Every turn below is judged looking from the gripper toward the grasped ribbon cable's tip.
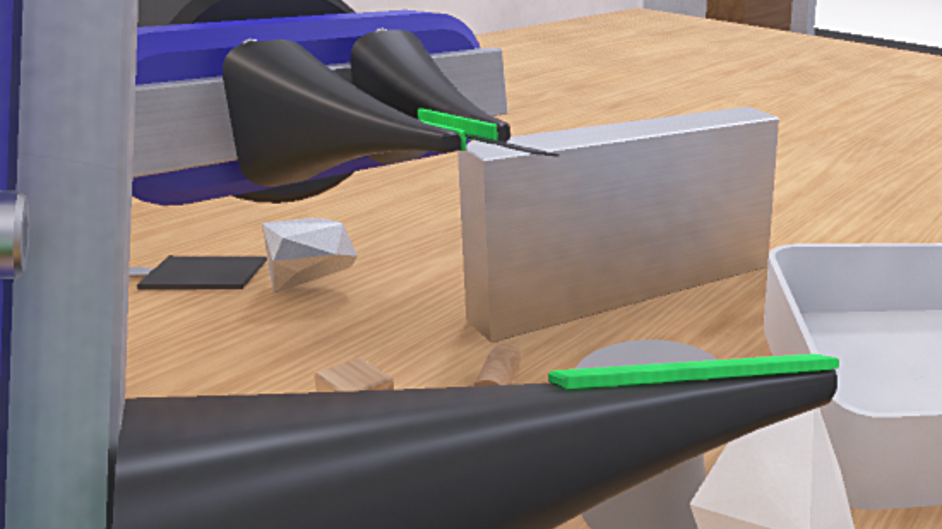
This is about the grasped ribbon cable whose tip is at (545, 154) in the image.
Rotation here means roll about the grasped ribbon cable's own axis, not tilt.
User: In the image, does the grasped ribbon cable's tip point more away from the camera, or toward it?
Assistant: toward
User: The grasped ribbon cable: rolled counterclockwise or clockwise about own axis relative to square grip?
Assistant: counterclockwise
